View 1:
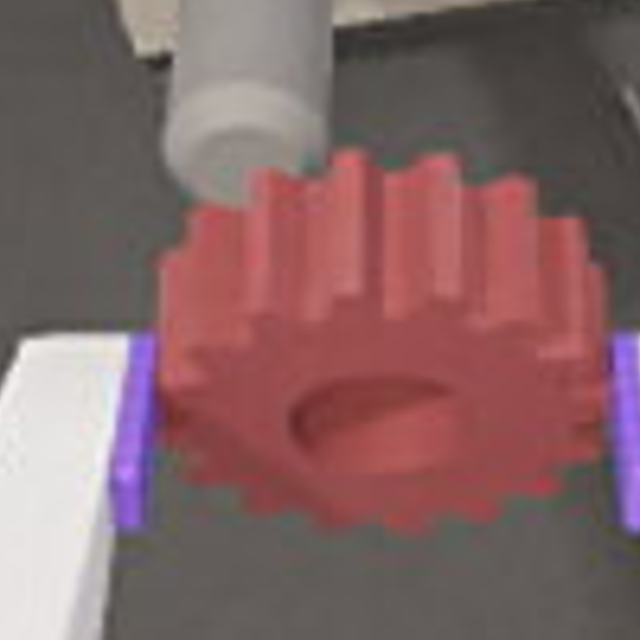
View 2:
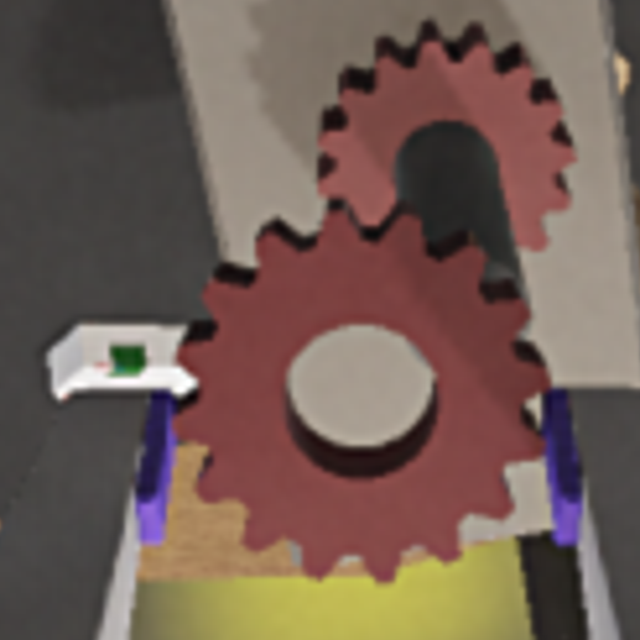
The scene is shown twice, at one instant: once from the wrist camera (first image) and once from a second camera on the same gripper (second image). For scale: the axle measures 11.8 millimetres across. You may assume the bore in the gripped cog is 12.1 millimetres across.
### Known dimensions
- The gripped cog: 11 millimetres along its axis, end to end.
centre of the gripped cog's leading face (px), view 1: (381, 289)
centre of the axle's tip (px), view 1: (244, 168)
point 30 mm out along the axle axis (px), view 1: (222, 486)
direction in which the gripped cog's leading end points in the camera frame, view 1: [0.00, -0.86, 0.51]
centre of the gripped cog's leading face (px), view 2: (360, 375)
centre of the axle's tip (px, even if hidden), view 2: (468, 327)
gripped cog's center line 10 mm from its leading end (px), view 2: (360, 401)
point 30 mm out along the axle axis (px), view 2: (491, 484)
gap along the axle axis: 12 mm
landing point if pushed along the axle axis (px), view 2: (360, 320)
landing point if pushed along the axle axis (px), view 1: (381, 175)
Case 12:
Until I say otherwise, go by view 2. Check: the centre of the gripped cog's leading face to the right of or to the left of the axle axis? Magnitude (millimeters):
10 mm left
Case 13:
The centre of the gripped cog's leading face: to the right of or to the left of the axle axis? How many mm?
10 mm left
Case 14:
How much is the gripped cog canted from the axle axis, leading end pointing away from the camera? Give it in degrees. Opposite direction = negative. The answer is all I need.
12
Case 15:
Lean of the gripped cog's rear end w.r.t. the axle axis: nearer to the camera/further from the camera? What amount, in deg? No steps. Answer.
12° nearer
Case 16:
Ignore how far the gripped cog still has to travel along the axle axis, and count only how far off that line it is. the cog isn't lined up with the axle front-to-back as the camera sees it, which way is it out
forward, toward the camera
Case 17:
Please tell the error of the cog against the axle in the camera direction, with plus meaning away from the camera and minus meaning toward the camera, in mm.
-1 mm
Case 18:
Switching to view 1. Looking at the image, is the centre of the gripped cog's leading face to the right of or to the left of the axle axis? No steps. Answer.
right
